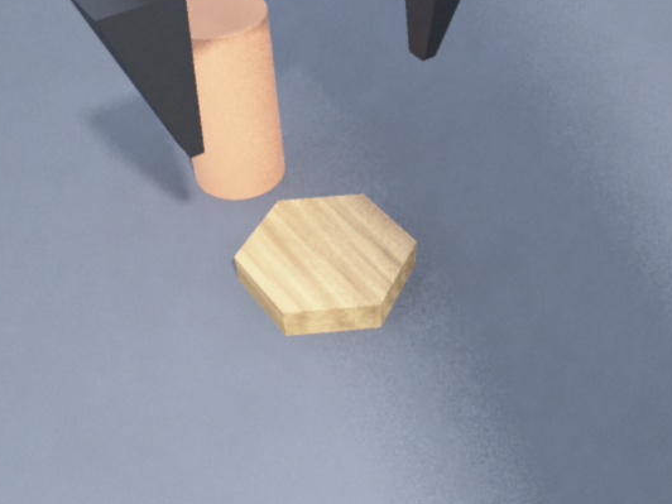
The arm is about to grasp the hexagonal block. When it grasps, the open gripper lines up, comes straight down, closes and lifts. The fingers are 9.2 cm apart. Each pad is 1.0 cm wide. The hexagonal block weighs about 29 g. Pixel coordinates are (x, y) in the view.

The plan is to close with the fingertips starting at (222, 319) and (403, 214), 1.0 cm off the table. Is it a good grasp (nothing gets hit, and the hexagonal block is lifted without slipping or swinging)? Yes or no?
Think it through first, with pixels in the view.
Way in: clear.
The fingers overlap it by 0.3 cm from their tips.
Width at the pads: 6.4 cm
Once gripped, the pads press on it head-on.
Weight: about 29 g
Center of mass: (326, 260), 0.2 cm horizontally from the middle of where it's gripped
The pads can hold that.
Answer: Yes
